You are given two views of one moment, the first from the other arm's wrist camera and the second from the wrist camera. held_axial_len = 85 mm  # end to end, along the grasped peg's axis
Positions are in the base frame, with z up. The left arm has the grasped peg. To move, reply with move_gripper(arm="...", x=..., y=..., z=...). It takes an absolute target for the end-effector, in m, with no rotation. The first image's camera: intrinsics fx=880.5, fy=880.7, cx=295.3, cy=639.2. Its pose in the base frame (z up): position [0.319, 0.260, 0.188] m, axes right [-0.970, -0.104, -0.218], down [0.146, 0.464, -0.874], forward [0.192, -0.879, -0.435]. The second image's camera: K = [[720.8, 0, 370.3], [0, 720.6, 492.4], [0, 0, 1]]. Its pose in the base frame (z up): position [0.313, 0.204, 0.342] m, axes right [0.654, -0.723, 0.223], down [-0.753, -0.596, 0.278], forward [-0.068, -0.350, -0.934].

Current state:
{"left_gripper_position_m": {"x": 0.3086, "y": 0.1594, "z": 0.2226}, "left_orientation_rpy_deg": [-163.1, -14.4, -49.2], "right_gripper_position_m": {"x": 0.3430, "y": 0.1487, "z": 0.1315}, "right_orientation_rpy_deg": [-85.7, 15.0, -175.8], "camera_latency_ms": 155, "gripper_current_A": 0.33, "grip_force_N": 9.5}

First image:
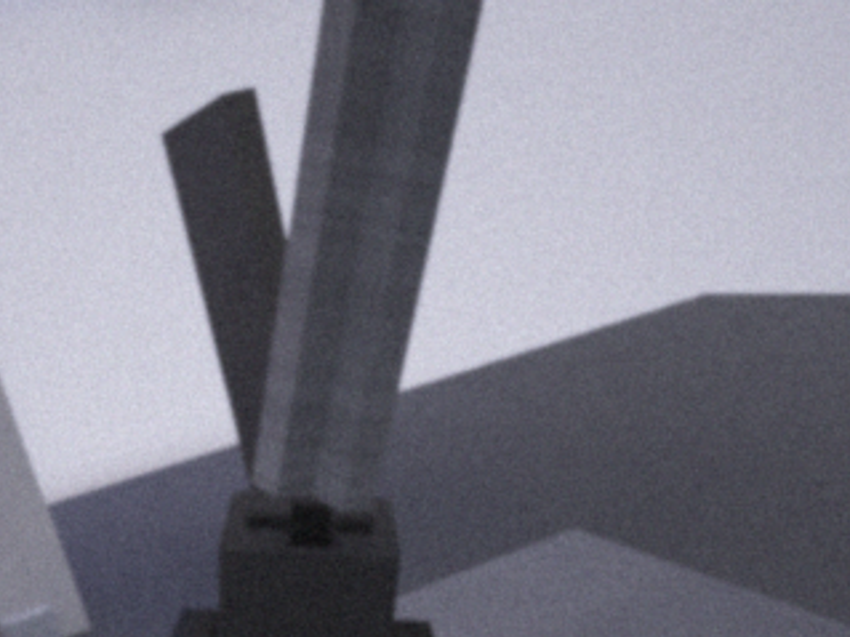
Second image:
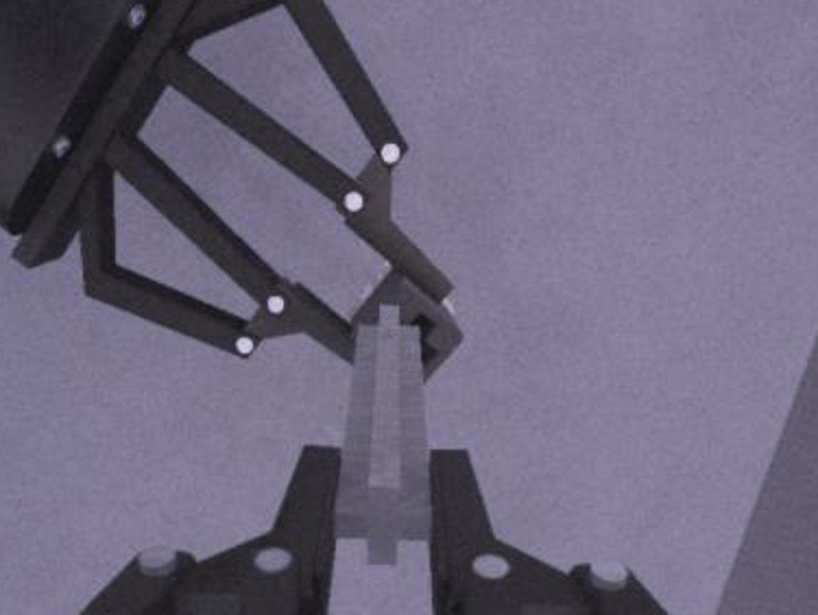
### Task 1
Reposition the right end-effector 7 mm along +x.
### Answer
move_gripper(arm="right", x=0.3500, y=0.1487, z=0.1315)

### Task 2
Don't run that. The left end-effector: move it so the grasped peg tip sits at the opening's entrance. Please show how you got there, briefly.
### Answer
Now at {"x": 0.3086, "y": 0.1594, "z": 0.2226}
Move by {"x": 0.0028, "y": -0.0073, "z": -0.0068}
x: 0.3086 + 0.0028 = 0.3114
y: 0.1594 - 0.0073 = 0.1521
z: 0.2226 - 0.0068 = 0.2158
Final answer: move_gripper(arm="left", x=0.3114, y=0.1521, z=0.2158)
